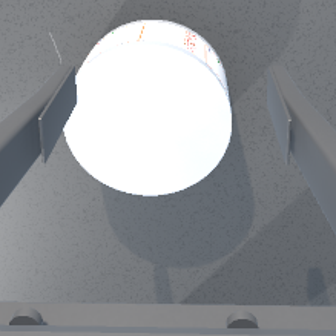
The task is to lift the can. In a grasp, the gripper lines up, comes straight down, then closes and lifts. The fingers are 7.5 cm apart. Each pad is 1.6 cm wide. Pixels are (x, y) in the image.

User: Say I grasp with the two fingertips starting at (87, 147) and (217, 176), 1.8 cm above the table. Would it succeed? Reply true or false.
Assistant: false
